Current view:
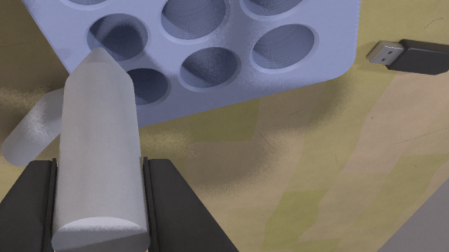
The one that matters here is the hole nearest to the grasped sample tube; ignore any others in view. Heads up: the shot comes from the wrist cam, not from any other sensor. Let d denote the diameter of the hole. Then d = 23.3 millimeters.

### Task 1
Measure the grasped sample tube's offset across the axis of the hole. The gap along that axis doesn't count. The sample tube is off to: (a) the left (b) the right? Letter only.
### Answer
a
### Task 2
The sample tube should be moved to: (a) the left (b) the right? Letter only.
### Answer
b
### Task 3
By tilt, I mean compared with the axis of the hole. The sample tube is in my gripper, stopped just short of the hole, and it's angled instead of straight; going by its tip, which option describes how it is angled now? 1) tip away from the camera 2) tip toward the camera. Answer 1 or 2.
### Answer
1
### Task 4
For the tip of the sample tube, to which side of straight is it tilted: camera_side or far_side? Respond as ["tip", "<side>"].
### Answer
["tip", "far_side"]
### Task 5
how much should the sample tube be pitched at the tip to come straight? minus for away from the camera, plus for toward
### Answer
+6°
